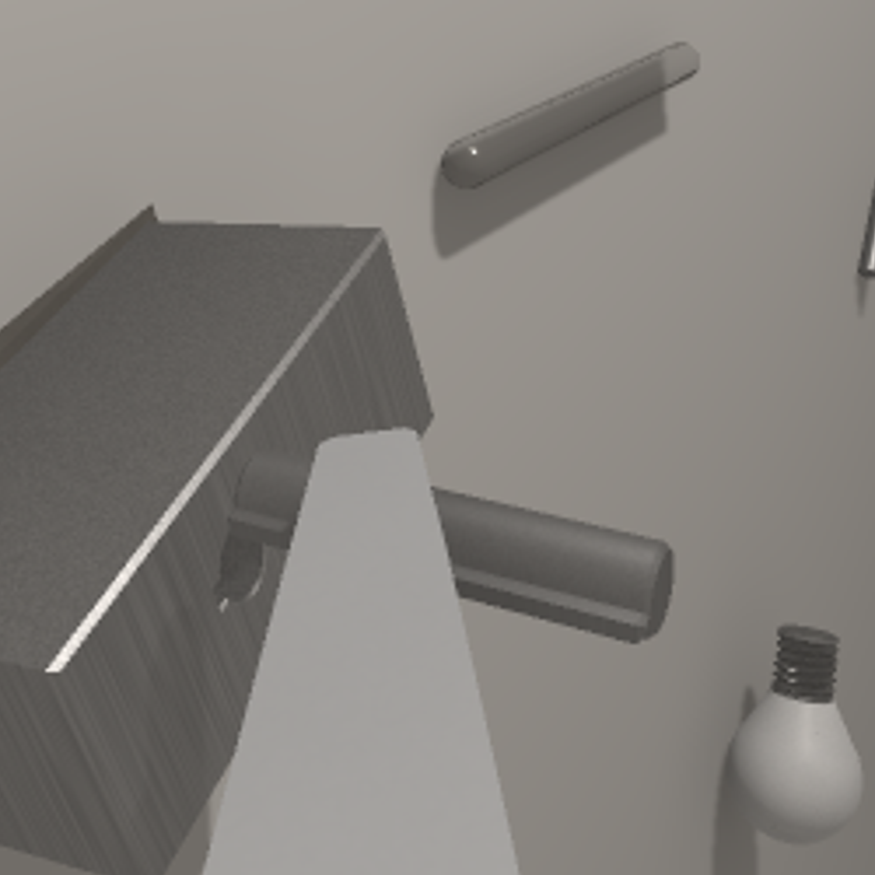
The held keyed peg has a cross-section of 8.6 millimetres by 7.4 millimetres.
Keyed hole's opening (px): (244, 560)
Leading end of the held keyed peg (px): (254, 489)
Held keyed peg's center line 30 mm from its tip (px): (586, 572)
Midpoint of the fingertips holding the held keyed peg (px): (384, 512)
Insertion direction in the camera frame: [-0.89, -0.02, 0.46]
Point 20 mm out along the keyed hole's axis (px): (433, 590)
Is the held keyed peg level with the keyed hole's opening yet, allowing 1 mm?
No
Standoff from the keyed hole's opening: 7.6 mm
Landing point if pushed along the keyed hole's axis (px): (182, 480)
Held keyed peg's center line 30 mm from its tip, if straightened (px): (586, 532)
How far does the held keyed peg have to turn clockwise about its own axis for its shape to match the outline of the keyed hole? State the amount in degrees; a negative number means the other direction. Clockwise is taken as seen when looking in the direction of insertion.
-4
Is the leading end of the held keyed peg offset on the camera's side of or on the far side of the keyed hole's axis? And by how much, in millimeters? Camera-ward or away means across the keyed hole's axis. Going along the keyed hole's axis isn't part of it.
Camera's side, 12.5 mm
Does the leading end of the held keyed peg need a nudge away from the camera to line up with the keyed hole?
Yes
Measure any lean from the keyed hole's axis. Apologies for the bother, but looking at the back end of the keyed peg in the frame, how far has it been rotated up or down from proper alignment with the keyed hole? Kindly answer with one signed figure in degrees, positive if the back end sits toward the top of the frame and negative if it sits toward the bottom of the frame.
-6°
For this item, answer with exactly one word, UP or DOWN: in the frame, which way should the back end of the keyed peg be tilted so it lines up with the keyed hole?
UP
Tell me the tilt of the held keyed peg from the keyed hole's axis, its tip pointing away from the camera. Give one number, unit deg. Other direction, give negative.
-3
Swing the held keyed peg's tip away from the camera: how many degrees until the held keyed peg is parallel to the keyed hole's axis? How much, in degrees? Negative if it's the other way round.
+3
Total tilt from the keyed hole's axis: 6 degrees
